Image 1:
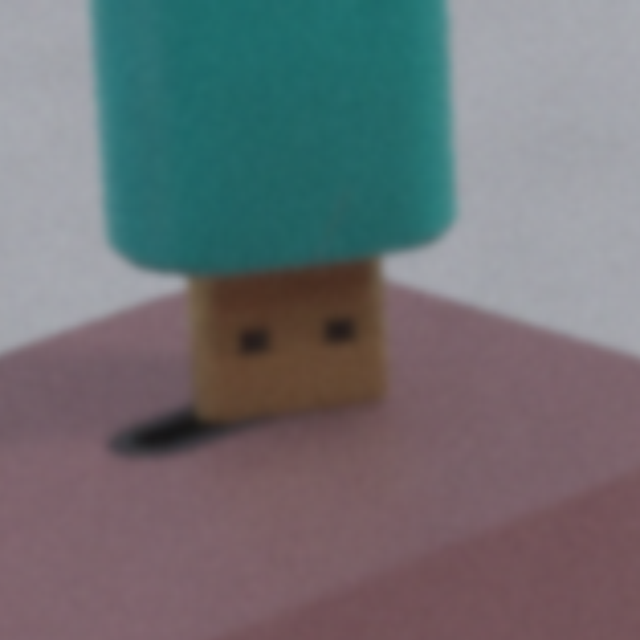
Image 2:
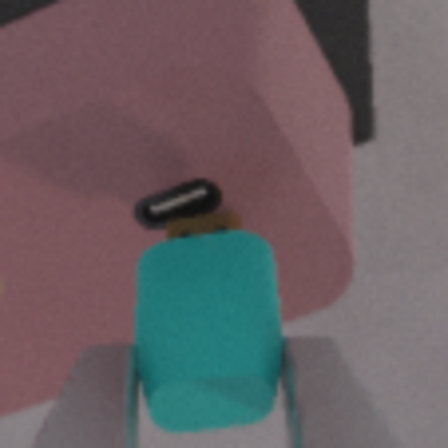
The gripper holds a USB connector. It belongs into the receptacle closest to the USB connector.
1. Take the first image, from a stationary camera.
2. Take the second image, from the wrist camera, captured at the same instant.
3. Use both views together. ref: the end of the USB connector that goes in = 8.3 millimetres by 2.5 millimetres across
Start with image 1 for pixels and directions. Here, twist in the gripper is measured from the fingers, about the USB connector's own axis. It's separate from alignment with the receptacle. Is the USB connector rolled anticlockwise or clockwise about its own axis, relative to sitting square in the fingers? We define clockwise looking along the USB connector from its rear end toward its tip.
anticlockwise
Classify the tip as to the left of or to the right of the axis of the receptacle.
right
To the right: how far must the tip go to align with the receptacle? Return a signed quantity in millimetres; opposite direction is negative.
-3.0
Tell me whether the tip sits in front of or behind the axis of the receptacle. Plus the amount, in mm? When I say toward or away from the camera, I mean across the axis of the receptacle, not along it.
1.7 mm in front
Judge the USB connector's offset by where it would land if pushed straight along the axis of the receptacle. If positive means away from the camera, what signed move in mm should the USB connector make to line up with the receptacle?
+1.7 mm
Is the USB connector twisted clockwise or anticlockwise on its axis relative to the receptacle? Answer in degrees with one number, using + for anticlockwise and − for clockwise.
-19
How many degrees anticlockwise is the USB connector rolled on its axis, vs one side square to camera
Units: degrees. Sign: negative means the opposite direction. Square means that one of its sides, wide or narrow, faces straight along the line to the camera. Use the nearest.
+16
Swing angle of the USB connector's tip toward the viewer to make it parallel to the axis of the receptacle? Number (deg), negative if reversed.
-2
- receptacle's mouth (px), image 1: (220, 416)
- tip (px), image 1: (292, 406)
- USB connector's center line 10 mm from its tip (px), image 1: (278, 168)
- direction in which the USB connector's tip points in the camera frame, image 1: [0.01, 0.90, 0.43]
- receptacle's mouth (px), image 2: (177, 205)
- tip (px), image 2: (203, 223)
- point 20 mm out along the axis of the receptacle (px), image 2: (157, 329)
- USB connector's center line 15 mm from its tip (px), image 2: (207, 313)
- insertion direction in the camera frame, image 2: [0.09, -0.59, 0.80]
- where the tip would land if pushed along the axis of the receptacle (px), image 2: (204, 220)
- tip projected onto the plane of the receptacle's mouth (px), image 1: (294, 418)
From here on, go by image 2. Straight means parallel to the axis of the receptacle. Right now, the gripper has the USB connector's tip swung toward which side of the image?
Left
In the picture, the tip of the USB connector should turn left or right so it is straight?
right
